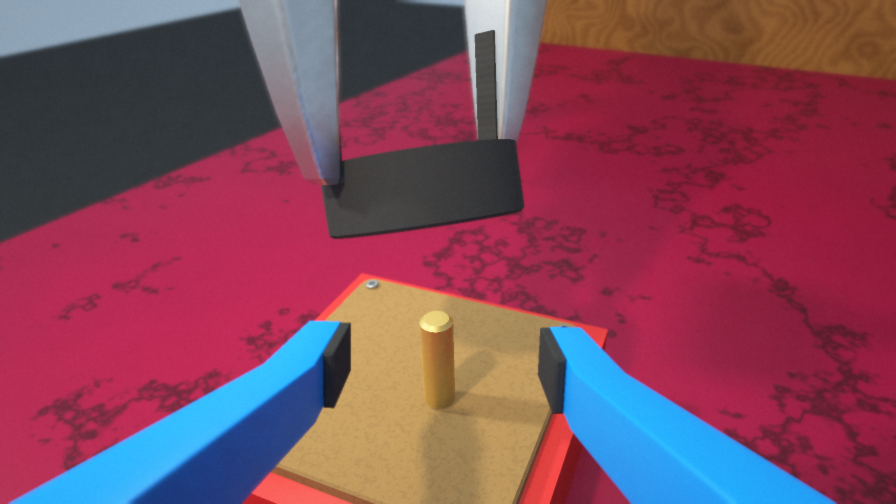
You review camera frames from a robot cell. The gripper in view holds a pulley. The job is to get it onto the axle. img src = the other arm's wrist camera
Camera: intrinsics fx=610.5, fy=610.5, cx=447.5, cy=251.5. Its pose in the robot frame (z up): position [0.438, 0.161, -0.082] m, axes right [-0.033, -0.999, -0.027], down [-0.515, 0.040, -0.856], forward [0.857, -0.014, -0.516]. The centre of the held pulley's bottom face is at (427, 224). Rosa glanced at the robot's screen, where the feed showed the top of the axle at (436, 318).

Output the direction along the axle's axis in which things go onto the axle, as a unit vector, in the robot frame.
[0.00, 0.00, -1.00]
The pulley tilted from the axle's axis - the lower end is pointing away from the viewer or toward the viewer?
Toward
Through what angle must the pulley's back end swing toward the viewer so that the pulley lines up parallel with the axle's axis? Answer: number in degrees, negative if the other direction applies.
26
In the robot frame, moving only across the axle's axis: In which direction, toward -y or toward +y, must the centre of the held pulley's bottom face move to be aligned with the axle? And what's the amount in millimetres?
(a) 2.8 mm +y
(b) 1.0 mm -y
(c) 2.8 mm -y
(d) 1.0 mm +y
b
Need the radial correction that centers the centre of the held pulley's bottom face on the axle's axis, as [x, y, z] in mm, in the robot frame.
[-1.1, -1.0, 0.0]
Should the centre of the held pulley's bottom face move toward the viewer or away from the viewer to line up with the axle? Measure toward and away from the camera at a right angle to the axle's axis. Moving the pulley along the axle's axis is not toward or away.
Toward
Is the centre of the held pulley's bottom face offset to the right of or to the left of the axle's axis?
Left
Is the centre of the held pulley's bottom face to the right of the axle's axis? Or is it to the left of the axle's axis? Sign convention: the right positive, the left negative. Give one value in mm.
-1.0
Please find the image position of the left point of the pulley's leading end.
(331, 238)
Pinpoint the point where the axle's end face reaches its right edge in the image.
(448, 317)
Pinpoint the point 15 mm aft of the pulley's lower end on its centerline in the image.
(418, 162)
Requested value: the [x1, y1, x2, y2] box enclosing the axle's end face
[423, 310, 448, 326]
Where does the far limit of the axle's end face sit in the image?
(435, 310)
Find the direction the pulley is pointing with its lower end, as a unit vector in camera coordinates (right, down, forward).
[0.14, 0.99, 0.09]
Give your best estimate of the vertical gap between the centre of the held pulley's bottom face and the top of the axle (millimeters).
27.6 mm
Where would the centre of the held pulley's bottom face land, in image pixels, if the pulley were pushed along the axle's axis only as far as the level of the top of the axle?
(432, 316)
